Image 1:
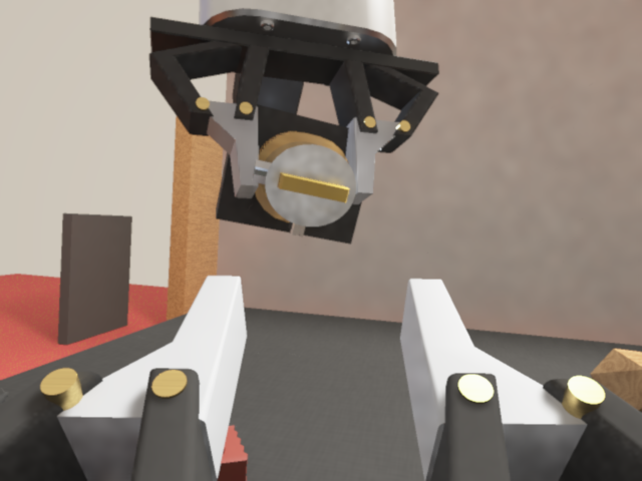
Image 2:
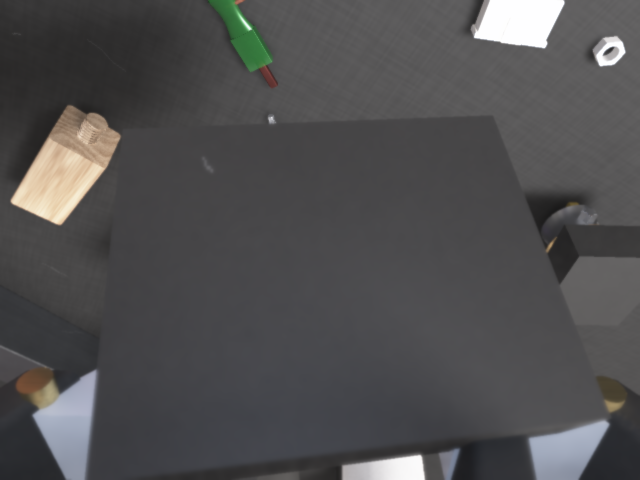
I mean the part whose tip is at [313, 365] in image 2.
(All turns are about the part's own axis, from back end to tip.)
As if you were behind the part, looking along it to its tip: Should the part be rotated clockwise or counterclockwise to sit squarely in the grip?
Clockwise
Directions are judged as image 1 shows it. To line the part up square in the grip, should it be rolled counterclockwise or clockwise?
Counterclockwise
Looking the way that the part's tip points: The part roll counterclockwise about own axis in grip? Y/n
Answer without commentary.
Yes
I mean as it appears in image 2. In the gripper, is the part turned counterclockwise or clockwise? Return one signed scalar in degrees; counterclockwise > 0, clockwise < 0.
7.7
